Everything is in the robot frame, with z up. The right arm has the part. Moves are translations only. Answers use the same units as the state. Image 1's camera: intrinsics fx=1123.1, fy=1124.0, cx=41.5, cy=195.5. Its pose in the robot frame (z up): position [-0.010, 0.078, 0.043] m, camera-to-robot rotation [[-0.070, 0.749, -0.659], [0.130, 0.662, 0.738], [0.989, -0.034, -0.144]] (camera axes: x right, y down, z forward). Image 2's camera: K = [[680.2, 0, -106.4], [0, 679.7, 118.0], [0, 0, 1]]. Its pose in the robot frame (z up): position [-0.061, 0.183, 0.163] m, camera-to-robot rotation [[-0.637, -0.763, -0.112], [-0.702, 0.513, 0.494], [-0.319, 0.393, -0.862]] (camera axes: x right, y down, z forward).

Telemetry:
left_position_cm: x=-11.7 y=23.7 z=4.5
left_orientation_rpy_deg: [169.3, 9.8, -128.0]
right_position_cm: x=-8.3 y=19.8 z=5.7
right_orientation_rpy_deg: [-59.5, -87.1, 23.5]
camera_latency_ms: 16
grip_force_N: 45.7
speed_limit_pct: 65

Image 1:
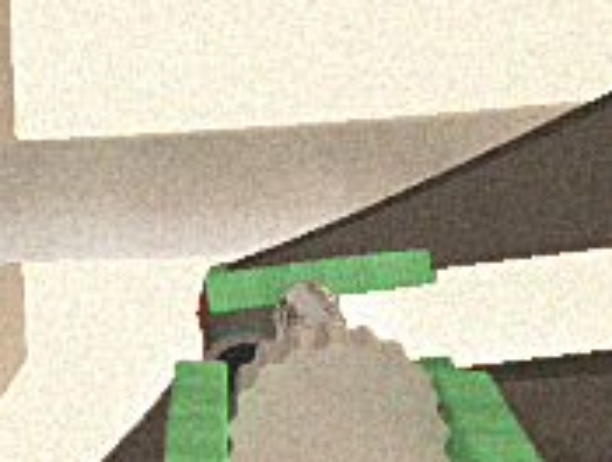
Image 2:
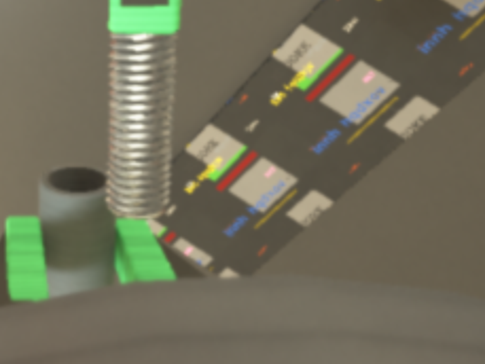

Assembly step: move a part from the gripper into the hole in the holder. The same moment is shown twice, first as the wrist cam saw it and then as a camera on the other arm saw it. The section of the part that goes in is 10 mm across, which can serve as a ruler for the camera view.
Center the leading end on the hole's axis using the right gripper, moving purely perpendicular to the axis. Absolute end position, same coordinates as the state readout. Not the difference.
x=-7.7 y=20.7 z=4.8

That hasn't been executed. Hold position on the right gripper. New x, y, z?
x=-8.3 y=19.8 z=5.7
